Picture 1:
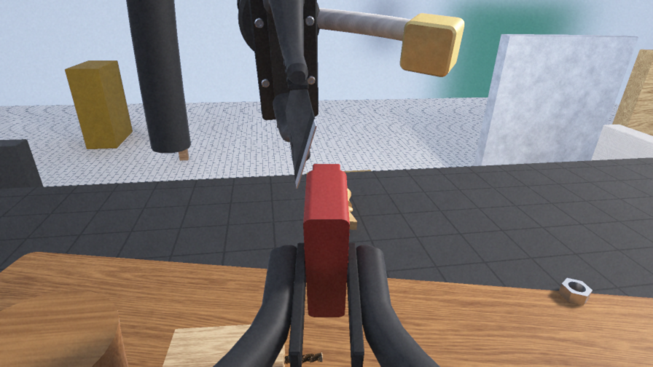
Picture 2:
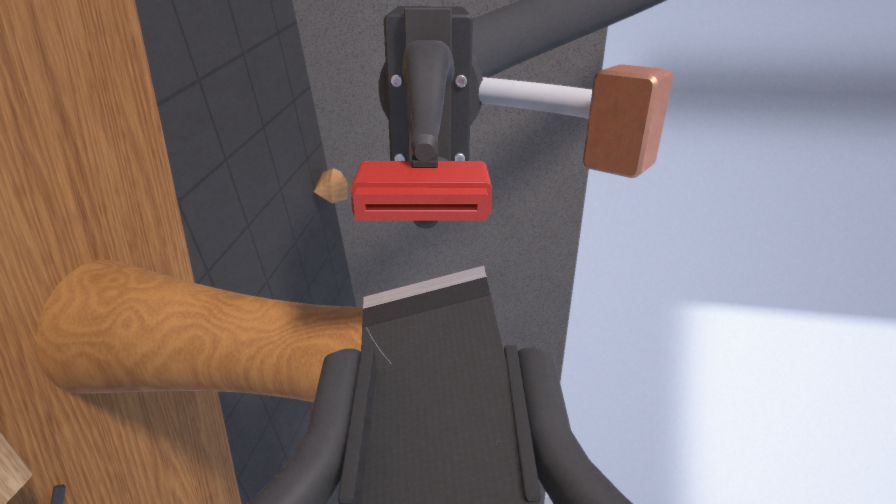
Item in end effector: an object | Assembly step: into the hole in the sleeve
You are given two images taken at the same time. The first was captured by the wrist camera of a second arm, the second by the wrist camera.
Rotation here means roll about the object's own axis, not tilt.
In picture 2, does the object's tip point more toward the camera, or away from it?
Away
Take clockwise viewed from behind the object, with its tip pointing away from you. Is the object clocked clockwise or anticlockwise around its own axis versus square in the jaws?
Anticlockwise
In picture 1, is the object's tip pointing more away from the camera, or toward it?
Toward
